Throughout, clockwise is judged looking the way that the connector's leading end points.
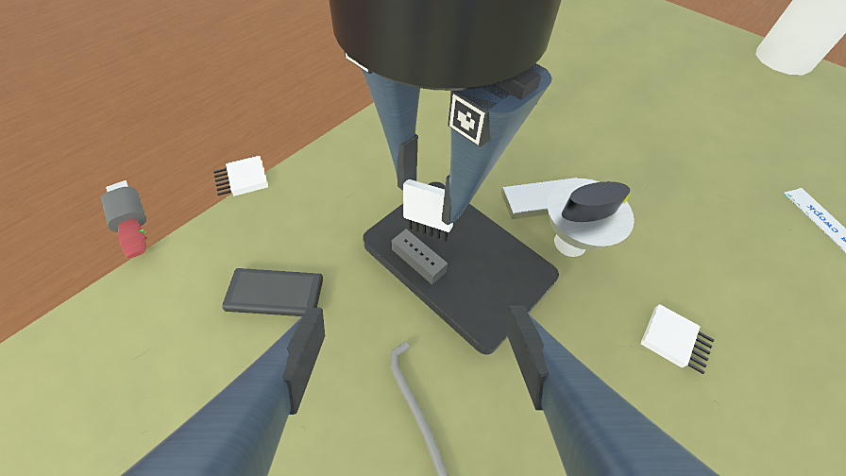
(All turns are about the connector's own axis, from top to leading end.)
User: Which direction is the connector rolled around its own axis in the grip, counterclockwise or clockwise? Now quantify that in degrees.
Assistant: 19 deg counterclockwise
